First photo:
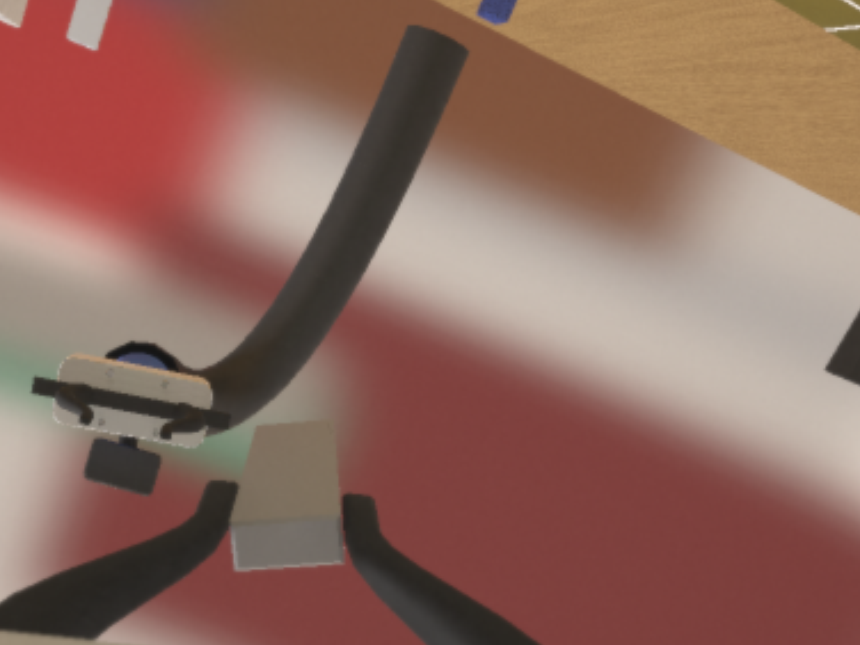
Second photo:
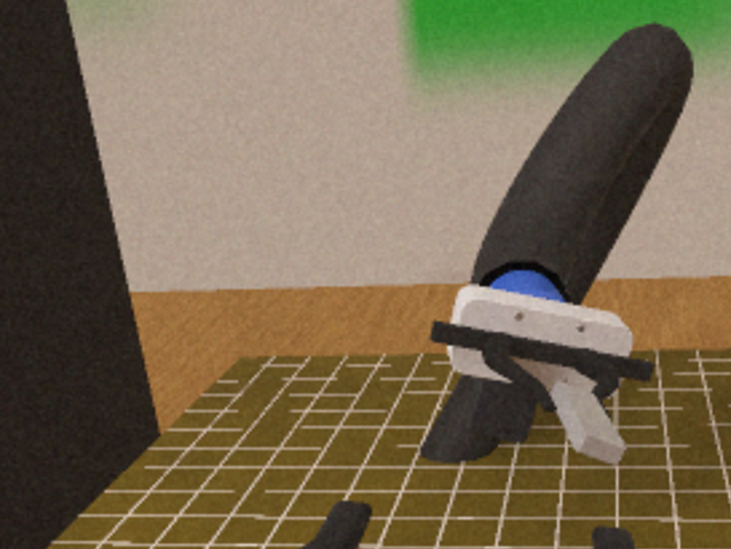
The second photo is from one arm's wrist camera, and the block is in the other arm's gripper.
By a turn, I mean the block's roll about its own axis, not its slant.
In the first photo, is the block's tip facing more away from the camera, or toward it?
away
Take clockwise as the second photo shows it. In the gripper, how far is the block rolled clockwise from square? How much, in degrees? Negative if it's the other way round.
10
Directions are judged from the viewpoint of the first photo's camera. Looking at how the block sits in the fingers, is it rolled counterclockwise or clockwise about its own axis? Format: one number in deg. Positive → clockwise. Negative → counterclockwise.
-10
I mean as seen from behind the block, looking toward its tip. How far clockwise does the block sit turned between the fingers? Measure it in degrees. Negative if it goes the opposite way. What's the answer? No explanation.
-10
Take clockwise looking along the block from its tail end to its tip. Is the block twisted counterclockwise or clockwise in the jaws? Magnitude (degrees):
counterclockwise, 10°
